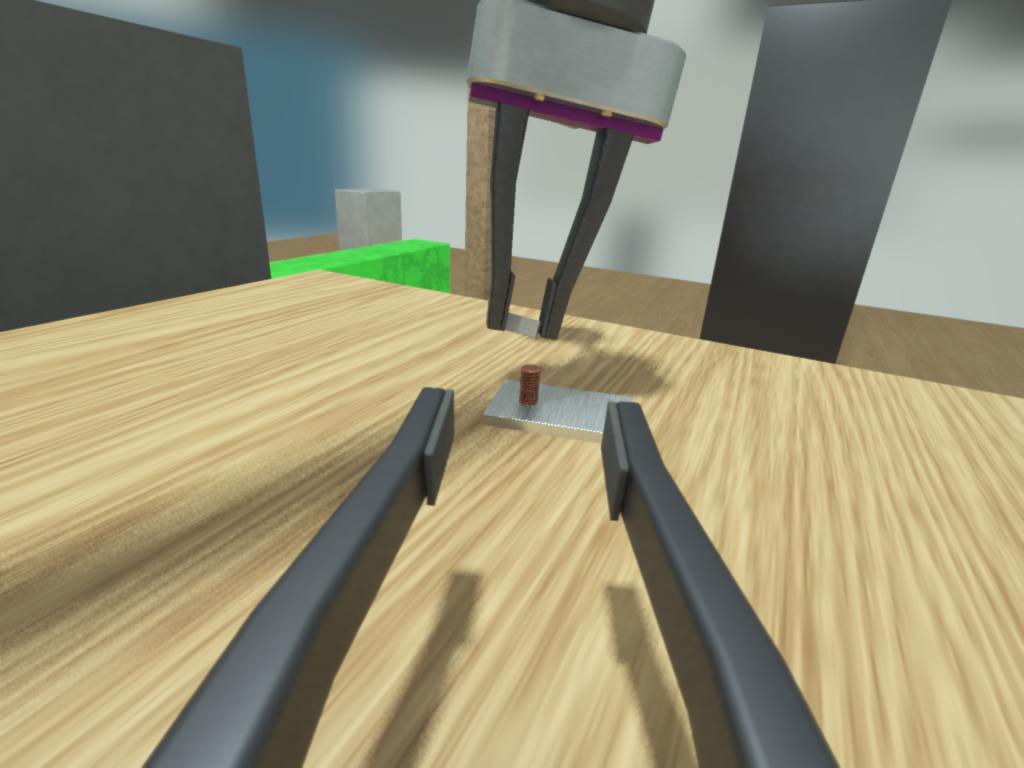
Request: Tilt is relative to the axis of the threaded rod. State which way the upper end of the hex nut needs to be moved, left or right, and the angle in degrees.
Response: Left, 11.7 degrees

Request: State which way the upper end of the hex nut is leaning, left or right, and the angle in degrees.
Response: Right, 11.7 degrees

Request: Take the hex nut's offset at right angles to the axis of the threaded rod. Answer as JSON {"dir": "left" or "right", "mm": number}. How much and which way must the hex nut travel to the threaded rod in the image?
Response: {"dir": "right", "mm": 7.7}

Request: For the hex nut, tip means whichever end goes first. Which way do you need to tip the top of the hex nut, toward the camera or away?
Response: toward

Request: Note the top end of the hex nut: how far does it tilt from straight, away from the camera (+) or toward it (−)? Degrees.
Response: 17.2°

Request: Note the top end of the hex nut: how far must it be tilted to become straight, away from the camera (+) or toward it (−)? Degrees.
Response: -17.2°
